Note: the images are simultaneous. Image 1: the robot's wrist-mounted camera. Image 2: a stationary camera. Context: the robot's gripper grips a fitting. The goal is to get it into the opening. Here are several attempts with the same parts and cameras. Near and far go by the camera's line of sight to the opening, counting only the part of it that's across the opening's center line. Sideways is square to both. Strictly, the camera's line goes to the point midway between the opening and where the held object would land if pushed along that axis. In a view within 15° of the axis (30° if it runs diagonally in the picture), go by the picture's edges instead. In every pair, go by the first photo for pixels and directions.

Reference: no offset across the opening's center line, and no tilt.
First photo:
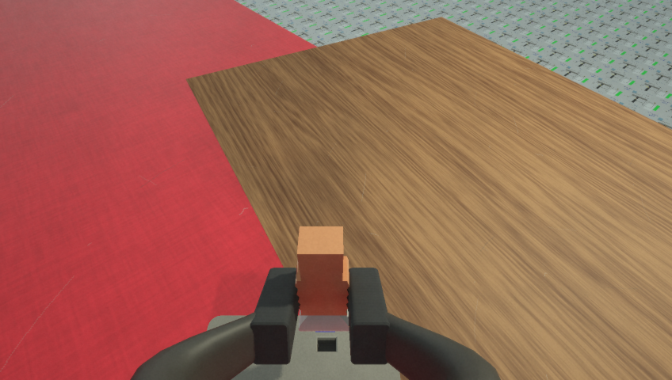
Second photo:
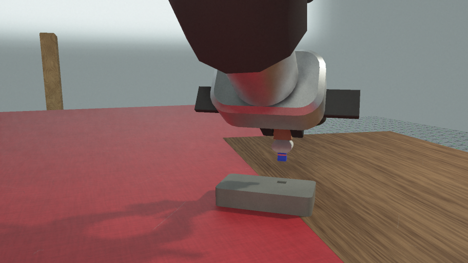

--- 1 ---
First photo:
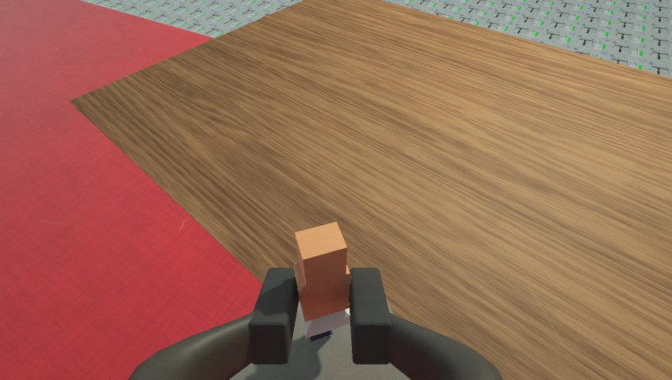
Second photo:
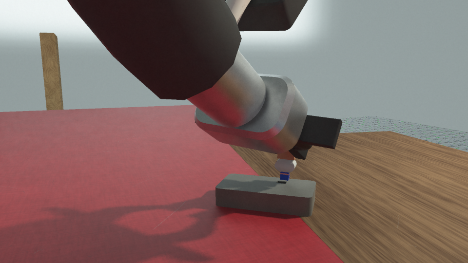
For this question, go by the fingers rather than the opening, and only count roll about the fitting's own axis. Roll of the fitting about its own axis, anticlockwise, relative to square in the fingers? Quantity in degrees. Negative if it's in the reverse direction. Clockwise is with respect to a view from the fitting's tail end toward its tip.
18

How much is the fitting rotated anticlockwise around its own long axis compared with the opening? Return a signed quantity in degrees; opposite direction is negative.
0

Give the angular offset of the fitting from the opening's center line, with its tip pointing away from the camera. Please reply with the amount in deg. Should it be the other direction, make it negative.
-1

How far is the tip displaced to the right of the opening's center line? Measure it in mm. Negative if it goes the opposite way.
3

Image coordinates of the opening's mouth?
(319, 330)

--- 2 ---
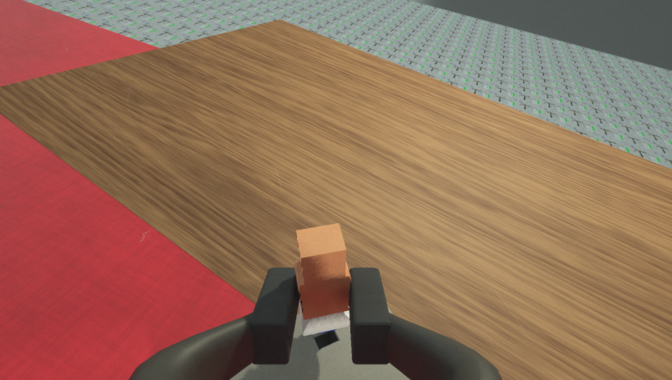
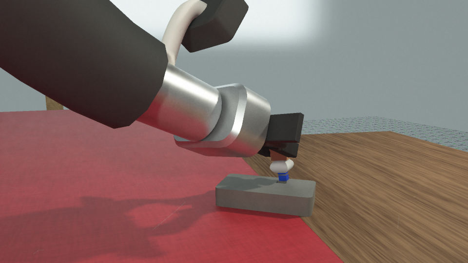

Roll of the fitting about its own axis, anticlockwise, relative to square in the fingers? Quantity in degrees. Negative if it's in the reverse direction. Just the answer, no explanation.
12

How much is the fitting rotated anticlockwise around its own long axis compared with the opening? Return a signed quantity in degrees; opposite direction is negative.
-15

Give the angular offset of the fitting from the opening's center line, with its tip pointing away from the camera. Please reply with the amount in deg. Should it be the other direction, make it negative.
7

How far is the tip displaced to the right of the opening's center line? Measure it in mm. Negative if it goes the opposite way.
-1

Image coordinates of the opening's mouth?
(325, 337)

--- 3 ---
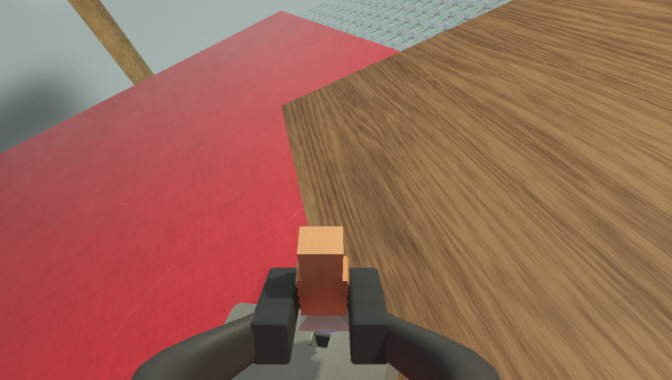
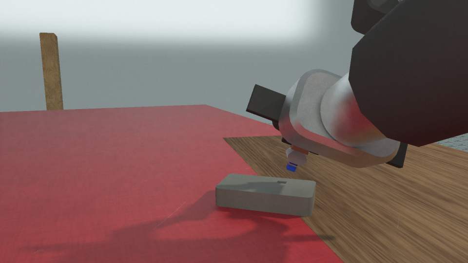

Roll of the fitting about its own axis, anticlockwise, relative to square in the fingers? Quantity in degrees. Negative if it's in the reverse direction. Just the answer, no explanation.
0

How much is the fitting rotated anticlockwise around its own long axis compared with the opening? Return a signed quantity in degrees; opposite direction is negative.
15

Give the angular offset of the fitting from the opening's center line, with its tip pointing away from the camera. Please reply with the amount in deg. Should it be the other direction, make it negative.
18

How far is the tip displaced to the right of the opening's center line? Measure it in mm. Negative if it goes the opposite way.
6

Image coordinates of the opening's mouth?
(319, 339)
